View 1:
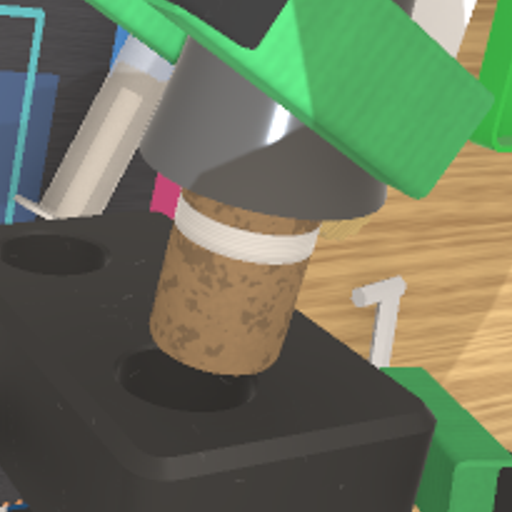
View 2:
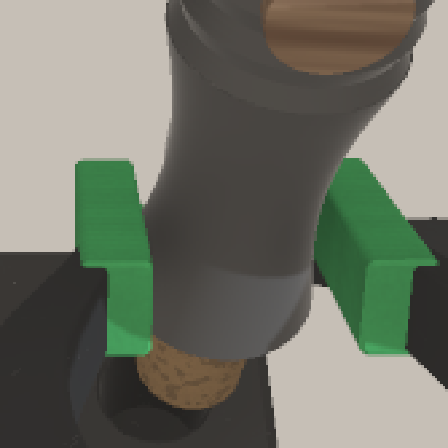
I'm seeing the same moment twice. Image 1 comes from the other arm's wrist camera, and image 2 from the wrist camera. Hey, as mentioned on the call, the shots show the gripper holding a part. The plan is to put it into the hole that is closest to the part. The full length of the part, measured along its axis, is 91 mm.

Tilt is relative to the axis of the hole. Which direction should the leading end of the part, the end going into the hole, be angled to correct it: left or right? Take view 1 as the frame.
right
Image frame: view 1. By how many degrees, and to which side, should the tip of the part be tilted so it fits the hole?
6° to the right
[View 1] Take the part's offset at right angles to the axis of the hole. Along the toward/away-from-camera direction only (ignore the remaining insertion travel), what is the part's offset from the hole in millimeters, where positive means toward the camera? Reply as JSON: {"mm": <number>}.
{"mm": 3.6}
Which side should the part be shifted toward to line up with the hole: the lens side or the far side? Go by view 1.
the far side
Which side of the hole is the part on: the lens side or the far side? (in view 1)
the lens side
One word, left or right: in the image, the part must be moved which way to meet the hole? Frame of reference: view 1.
left
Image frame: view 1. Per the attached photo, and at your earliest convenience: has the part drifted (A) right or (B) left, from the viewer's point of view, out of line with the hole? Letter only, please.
A
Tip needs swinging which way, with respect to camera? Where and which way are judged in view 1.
Toward the camera.
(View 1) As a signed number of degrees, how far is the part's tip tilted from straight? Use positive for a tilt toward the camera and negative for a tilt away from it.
-2°
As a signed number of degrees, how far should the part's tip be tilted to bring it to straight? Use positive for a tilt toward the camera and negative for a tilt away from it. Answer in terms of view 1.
+2°
